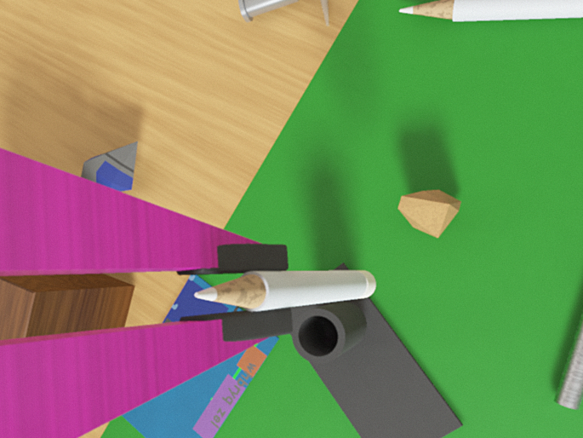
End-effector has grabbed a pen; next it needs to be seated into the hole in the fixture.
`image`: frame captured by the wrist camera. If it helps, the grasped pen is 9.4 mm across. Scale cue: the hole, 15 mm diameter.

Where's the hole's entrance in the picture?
[318, 336]

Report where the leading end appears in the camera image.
[363, 283]

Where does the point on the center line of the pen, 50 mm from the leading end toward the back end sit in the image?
[297, 288]

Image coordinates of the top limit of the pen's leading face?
[363, 273]

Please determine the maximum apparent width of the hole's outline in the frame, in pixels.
41 px

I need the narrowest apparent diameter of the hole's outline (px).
39 px

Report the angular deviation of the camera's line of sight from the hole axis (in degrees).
17.1°

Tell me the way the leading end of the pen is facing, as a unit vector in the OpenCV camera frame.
[0.54, -0.01, 0.84]

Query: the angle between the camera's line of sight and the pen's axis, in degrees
20.8°

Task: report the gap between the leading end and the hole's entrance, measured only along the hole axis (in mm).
3.5 mm

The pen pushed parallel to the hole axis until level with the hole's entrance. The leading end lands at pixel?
[365, 283]

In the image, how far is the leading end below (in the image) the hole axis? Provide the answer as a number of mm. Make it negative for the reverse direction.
-19.5

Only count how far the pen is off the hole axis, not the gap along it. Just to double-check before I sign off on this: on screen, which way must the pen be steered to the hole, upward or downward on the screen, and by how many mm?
Downward, 19.5 mm

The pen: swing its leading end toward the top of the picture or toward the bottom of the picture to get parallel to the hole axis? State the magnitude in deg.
Up, 0.5°

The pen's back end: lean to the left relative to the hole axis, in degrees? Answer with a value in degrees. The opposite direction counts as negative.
+9.8
